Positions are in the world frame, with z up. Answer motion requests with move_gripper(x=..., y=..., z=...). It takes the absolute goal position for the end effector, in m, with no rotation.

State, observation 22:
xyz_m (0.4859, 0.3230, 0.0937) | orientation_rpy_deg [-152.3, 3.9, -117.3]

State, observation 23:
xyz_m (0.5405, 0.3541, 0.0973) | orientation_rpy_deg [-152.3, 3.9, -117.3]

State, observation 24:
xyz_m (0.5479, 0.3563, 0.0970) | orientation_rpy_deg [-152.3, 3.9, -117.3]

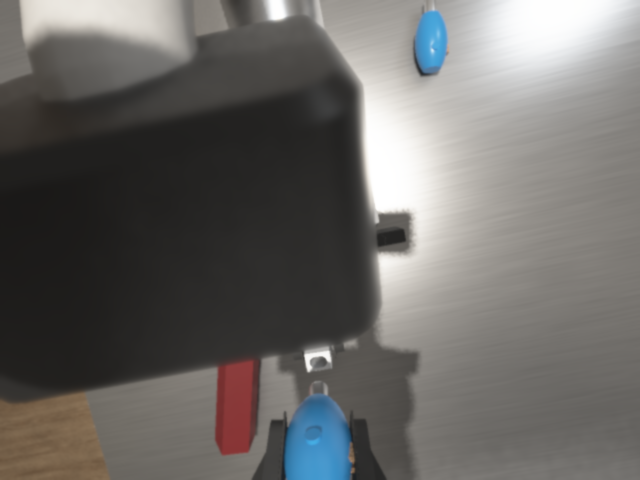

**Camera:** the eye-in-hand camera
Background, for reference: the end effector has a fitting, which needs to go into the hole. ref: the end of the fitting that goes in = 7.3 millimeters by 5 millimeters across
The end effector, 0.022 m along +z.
move_gripper(x=0.5479, y=0.3563, z=0.1190)
